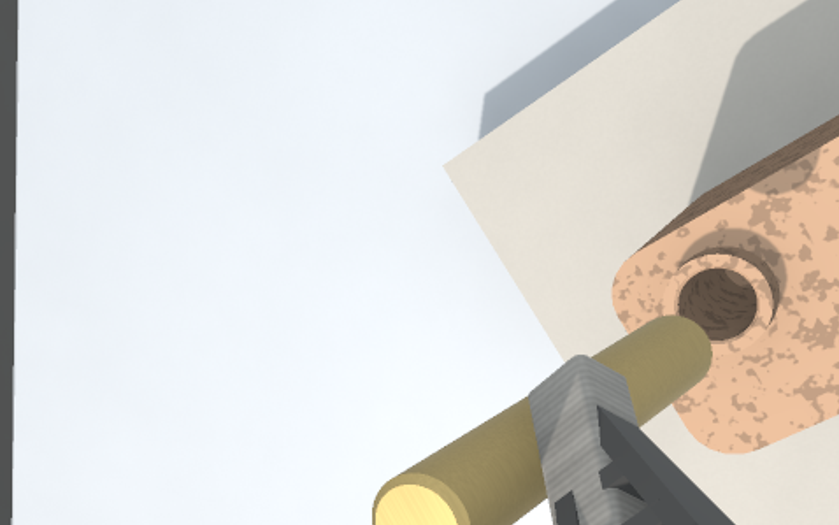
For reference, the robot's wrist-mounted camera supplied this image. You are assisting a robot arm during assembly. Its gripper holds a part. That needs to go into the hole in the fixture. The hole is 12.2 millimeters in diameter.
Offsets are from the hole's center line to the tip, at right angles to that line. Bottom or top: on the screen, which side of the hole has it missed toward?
top
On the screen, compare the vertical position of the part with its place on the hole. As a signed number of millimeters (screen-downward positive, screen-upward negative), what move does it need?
+0.9 mm
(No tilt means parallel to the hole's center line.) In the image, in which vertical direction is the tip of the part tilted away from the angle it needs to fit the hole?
Down
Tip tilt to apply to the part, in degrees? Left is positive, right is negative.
+5°
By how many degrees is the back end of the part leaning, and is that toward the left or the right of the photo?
5°, toward the left.
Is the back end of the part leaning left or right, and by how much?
Left, 5°
